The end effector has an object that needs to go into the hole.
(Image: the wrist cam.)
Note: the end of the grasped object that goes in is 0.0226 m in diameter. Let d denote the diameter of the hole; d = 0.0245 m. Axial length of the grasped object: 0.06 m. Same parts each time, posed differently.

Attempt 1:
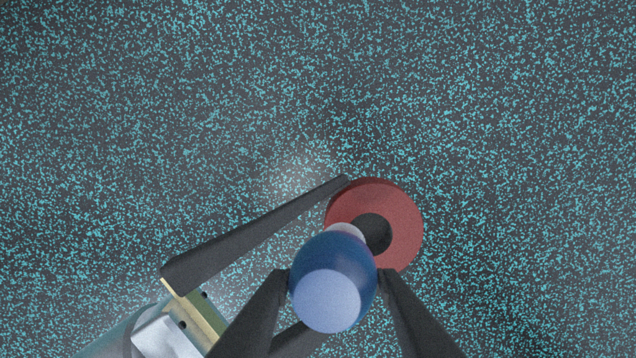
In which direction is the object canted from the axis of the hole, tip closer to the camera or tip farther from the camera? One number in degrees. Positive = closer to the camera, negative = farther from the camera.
-3
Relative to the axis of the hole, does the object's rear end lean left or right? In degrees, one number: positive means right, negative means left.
-6
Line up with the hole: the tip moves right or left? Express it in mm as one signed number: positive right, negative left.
14
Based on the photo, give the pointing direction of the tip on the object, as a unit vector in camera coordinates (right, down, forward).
[0.16, -0.14, 0.98]

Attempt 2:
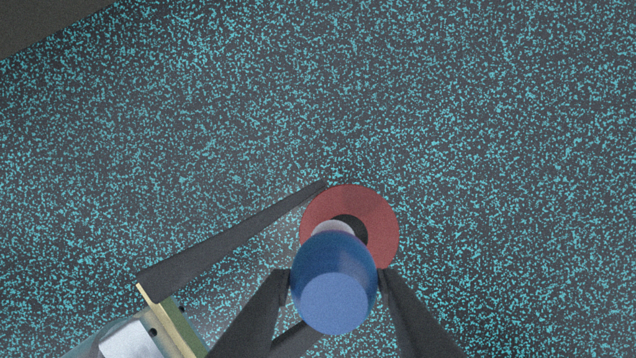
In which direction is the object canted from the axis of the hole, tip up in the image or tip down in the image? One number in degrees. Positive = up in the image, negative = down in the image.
10
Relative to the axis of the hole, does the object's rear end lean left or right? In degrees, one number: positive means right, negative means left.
2
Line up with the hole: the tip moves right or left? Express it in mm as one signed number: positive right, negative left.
6
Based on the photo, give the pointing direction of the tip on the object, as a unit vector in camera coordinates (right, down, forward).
[0.04, -0.18, 0.98]

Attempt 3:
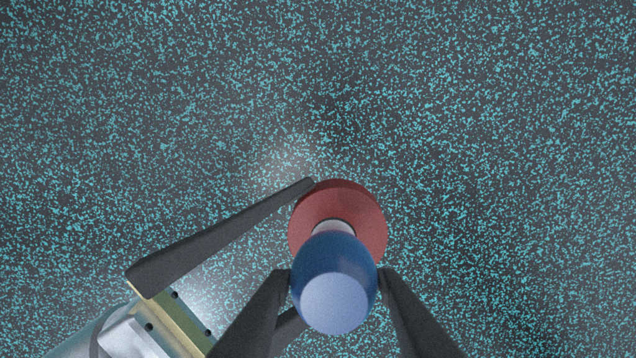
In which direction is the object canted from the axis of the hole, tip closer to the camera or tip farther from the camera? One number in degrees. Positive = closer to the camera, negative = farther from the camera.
-3
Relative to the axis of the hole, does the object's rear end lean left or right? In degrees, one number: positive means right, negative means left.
0
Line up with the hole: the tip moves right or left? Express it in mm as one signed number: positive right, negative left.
0
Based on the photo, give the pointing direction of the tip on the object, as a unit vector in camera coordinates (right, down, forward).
[0.04, -0.18, 0.98]

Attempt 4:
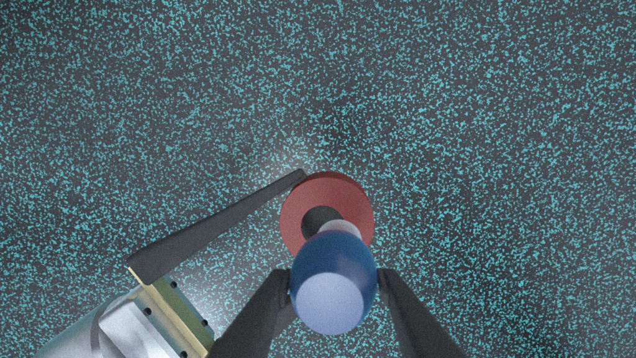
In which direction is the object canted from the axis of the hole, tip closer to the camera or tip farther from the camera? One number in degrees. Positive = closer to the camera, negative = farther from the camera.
0
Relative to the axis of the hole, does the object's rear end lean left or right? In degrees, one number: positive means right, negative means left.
-3
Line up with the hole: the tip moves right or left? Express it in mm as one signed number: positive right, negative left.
-9
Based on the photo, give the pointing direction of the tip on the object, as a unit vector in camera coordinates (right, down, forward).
[0.11, -0.18, 0.98]

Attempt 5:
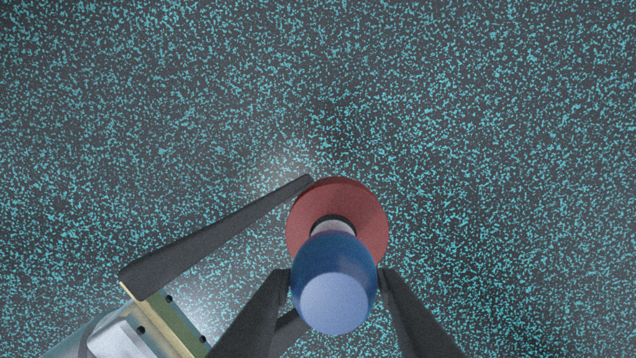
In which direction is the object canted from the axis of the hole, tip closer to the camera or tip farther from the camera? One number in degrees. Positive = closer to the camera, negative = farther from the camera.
0
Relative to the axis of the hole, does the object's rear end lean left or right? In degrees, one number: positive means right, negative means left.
0
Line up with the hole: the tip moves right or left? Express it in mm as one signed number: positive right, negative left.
0
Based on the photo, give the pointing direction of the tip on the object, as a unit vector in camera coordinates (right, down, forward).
[0.04, -0.18, 0.98]

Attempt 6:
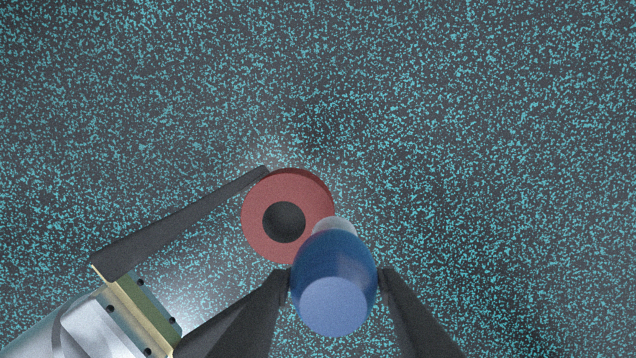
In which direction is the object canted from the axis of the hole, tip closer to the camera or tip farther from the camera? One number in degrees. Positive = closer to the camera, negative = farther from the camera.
3
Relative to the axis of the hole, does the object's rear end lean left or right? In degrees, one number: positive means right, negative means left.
0
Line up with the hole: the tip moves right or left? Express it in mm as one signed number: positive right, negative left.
-27
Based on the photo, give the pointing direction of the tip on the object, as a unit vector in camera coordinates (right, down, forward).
[0.05, -0.23, 0.97]

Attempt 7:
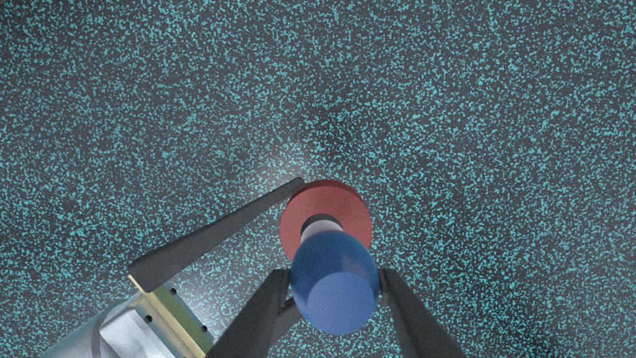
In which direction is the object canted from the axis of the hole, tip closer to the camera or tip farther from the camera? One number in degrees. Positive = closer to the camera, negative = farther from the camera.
-1
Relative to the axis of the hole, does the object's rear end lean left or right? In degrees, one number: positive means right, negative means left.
7
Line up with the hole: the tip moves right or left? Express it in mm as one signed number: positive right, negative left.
-1
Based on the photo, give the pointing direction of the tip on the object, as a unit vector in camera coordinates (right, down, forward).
[-0.08, -0.17, 0.98]

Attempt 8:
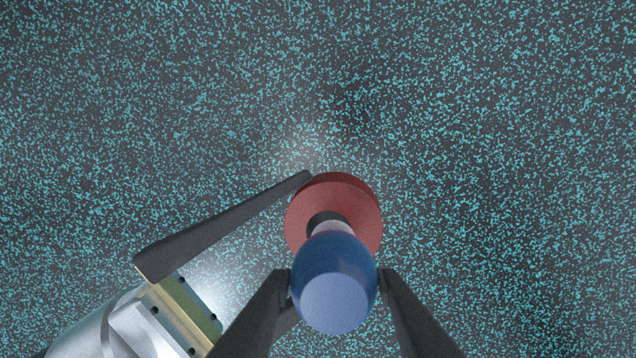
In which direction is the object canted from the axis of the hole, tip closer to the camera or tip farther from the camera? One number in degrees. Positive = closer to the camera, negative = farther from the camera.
-6
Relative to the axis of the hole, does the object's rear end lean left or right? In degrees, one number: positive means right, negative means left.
3
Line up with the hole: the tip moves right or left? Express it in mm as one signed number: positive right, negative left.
-3
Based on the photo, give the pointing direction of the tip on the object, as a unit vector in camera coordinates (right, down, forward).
[0.04, -0.18, 0.98]
